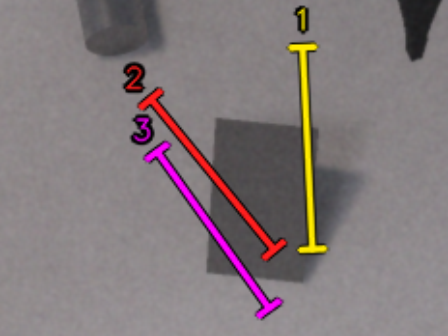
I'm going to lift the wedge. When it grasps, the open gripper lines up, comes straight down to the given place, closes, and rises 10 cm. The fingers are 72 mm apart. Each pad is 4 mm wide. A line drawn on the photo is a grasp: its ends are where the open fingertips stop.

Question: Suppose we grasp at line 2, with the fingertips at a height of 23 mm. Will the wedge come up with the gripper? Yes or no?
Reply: No
